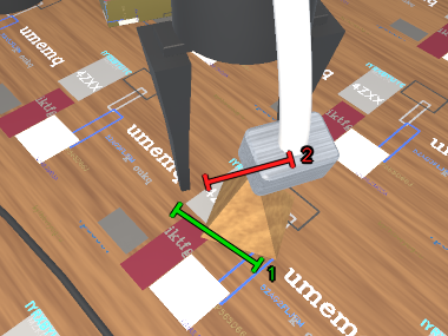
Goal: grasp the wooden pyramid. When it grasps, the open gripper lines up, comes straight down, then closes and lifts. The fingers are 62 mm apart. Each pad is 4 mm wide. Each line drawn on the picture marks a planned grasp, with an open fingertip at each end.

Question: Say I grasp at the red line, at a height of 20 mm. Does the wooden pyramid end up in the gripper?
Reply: No
